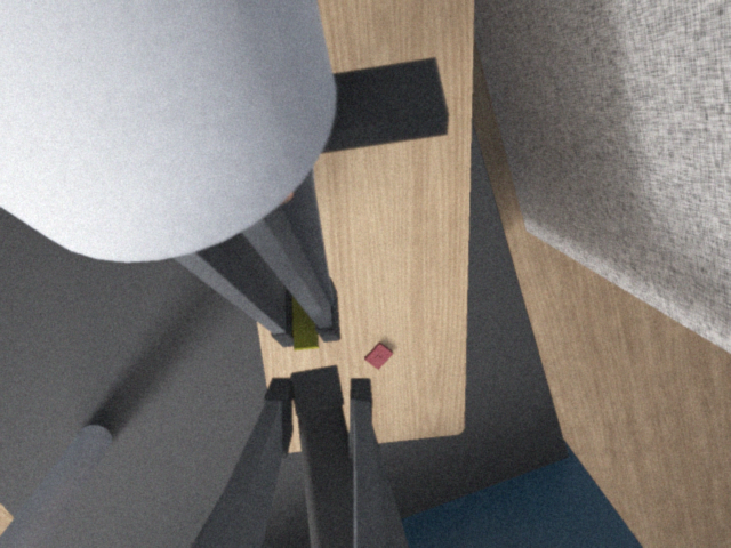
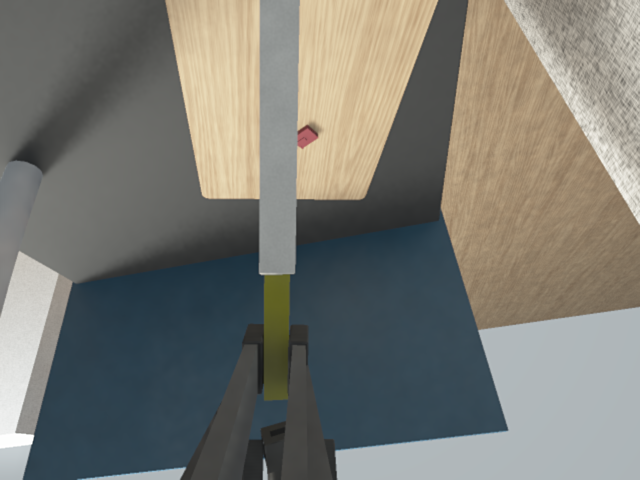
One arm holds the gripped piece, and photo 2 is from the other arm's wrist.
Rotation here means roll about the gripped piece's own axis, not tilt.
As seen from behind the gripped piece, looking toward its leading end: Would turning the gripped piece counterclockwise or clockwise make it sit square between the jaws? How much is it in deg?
counterclockwise, 9 degrees
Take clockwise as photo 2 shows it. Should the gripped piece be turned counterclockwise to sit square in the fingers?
no
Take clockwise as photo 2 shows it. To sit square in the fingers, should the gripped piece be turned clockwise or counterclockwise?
clockwise
